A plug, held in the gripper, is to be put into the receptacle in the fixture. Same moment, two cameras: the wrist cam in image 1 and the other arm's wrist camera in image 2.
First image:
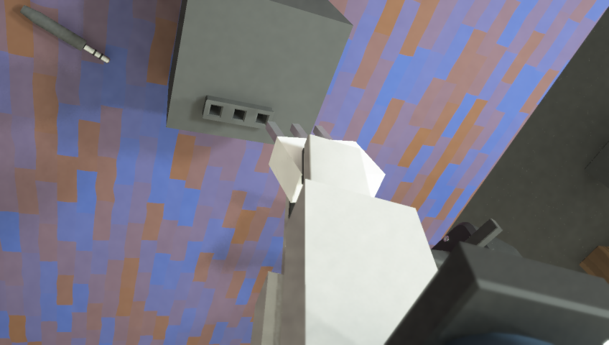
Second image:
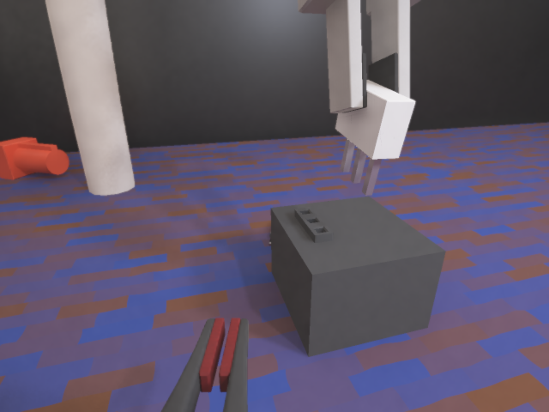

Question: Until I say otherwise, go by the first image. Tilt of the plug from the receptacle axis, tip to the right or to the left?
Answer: Left
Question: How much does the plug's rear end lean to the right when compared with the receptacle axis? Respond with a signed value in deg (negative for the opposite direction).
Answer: 9
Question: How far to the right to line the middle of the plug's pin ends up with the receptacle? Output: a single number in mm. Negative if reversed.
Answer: -23.5
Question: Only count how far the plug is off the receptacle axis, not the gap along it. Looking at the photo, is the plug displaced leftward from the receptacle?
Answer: No
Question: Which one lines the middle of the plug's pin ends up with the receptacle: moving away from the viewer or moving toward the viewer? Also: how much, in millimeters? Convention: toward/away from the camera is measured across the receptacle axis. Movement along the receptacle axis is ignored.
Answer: Away, 2.7 mm
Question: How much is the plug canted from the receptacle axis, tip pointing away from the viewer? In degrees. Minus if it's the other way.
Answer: -3
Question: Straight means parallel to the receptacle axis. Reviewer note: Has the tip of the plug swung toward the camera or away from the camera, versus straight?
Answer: The tip has swung 3° toward the camera.
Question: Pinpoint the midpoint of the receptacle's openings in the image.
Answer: [239, 115]
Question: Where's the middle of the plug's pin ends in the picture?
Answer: [294, 127]
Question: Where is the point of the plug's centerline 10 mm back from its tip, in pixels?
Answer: [303, 138]
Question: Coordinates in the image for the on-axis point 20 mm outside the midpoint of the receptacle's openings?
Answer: [243, 136]
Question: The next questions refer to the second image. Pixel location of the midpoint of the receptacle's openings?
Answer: [312, 220]
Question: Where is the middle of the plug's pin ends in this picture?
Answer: [355, 181]
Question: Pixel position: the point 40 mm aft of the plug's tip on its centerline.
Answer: [373, 101]
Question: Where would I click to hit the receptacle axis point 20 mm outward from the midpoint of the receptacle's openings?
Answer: [314, 187]
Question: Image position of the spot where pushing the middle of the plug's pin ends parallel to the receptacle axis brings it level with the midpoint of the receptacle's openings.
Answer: [350, 231]
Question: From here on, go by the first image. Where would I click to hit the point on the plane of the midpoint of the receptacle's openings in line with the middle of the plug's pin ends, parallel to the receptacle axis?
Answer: [282, 97]
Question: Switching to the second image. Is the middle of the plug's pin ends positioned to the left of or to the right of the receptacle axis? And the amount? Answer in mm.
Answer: Right, 21.1 mm
